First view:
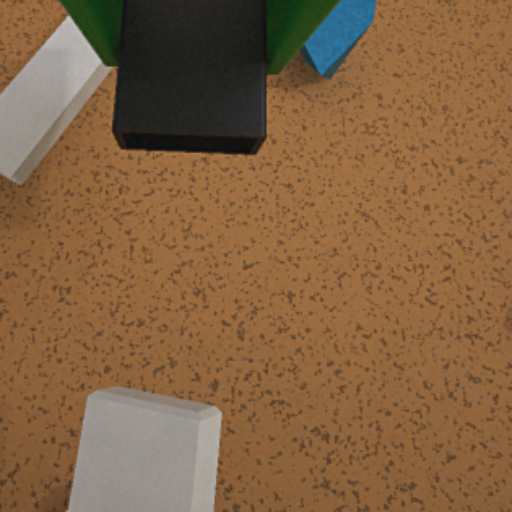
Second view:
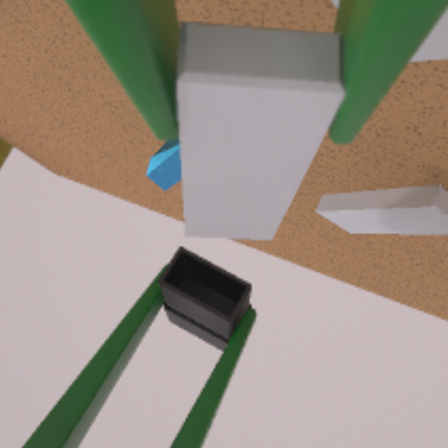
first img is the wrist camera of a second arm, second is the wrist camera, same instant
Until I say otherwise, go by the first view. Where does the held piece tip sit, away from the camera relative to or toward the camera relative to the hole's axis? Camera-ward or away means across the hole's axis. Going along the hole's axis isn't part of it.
Away
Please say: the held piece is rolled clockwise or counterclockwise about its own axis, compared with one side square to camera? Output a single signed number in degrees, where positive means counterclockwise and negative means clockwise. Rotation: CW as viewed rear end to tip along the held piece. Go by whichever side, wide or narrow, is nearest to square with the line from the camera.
29
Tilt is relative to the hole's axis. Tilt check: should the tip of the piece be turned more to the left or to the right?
left
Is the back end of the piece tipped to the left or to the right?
left
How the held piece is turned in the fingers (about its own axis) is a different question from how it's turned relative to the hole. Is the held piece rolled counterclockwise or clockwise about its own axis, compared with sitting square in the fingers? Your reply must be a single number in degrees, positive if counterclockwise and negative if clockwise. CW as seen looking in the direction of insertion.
0
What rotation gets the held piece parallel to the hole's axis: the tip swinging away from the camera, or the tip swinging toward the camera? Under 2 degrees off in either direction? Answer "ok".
Toward
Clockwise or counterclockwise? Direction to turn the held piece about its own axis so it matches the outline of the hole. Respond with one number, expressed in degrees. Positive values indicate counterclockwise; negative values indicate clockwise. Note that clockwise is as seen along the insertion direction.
-28
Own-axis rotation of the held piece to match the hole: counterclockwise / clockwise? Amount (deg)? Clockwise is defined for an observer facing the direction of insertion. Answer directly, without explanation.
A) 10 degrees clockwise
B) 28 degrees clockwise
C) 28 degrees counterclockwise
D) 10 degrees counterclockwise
B
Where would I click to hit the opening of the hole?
(189, 143)
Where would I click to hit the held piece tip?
(155, 398)
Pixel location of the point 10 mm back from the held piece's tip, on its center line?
(147, 459)
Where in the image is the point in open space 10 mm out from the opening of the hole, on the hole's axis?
(187, 192)
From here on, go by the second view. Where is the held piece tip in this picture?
(229, 222)
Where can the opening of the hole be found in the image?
(205, 283)
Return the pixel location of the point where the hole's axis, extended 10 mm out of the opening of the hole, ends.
(204, 276)
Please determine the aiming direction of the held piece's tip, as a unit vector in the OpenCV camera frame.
[-0.12, 0.28, 0.95]
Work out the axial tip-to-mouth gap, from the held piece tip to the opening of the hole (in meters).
0.0483
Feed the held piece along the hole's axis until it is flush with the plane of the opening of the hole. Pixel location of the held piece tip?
(227, 269)
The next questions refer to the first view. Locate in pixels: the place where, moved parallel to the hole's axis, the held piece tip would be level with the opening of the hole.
(169, 152)
